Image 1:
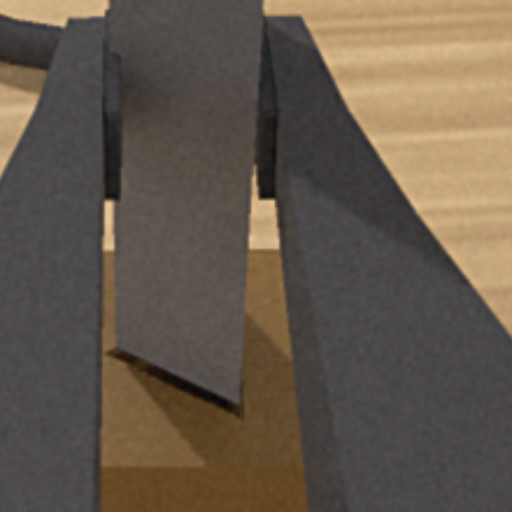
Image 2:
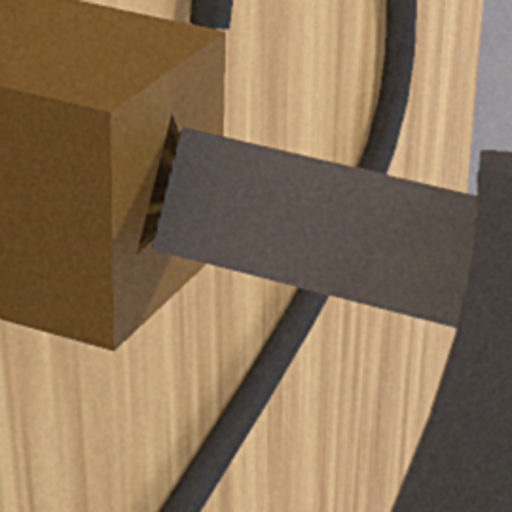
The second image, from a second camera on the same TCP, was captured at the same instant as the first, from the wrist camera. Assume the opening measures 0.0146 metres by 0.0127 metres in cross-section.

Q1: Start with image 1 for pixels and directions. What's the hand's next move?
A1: It's lined up and straight, so slide it straight in.
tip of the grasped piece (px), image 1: (195, 347)
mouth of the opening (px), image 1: (194, 353)
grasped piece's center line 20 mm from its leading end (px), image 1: (199, 224)
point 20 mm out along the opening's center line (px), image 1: (198, 231)
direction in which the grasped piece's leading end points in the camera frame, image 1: [0.03, 0.67, 0.74]
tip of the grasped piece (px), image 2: (180, 191)
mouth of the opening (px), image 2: (171, 188)
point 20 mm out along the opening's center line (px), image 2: (334, 228)
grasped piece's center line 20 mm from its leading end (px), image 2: (343, 231)
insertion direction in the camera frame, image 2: [-0.93, -0.23, 0.27]
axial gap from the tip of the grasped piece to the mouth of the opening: 1.2 mm
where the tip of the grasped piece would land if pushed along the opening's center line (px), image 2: (170, 189)
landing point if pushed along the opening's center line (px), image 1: (195, 354)
